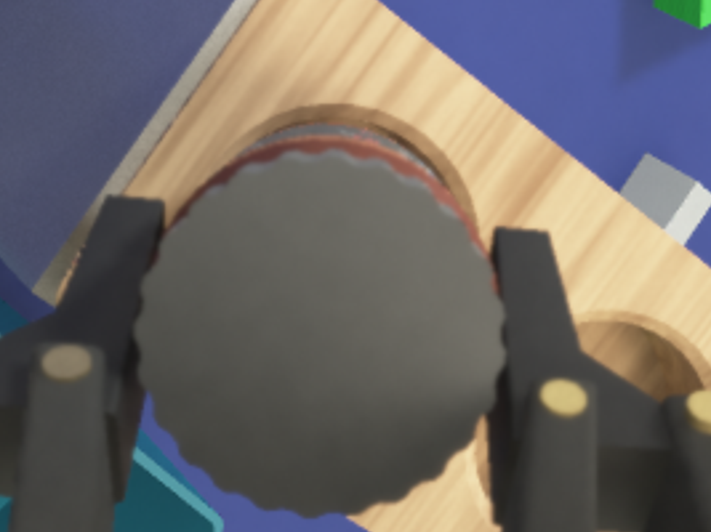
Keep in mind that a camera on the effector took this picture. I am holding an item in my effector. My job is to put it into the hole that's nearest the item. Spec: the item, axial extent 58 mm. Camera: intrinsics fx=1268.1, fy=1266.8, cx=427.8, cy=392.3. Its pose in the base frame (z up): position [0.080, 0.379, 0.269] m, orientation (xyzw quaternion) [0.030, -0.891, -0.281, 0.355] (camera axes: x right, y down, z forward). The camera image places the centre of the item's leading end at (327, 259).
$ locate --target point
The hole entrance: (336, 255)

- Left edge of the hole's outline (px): (199, 259)
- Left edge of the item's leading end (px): (206, 260)
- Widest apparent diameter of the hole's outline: 270 px
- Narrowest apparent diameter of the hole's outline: 265 px
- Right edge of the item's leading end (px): (447, 258)
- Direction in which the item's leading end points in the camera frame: [-0.07, -0.25, 0.97]
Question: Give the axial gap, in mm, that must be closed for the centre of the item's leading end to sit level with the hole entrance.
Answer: Hard to tell when looking along the axis: about 3 to 23 mm. A side view would help.
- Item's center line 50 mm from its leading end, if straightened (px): (381, 327)
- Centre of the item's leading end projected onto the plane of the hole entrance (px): (323, 254)
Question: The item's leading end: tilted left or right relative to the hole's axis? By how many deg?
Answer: Right, 7.1°
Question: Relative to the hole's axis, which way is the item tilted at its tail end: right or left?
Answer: Left
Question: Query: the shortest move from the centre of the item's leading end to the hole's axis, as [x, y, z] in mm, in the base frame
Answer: [-1.6, -0.1, 1.0]
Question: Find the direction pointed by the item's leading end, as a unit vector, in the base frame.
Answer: [-0.61, 0.27, -0.74]
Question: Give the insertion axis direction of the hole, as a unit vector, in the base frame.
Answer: [-0.51, 0.30, -0.81]
